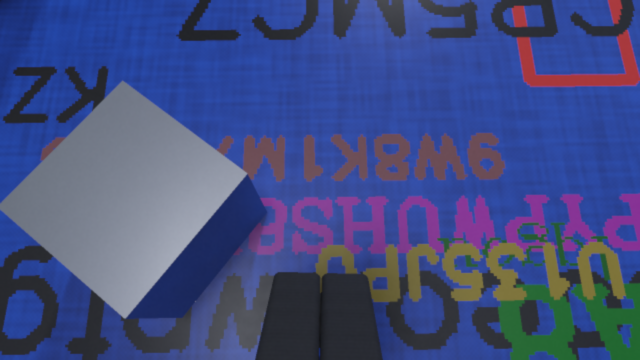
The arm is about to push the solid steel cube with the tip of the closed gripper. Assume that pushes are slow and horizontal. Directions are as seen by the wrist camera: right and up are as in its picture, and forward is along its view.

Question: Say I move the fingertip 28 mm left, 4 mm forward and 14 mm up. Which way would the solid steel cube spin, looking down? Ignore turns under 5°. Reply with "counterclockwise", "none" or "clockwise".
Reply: none

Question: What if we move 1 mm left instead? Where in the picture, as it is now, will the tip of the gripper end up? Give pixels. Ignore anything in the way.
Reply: (314, 314)

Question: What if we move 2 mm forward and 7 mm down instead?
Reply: (320, 340)
